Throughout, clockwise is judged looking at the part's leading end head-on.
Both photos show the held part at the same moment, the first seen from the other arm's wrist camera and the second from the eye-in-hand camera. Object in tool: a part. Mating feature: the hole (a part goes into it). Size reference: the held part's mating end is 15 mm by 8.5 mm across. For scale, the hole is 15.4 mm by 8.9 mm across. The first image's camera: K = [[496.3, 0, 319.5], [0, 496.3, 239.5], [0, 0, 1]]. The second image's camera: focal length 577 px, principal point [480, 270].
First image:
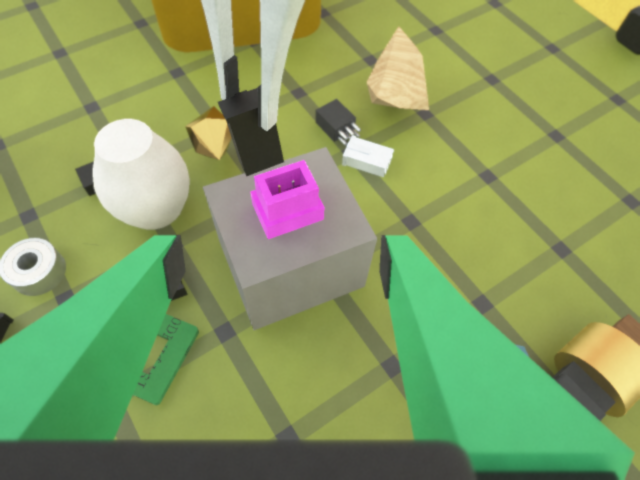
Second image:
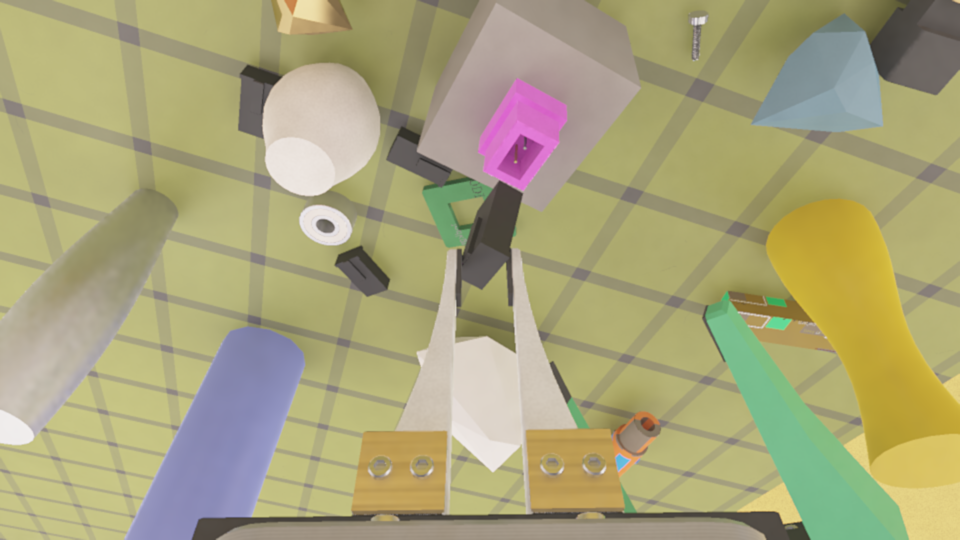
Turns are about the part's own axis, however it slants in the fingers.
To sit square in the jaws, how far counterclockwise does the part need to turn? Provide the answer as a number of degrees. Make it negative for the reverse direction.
-28

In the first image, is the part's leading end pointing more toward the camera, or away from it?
Away

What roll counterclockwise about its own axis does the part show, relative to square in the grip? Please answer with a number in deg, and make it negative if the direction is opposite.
28
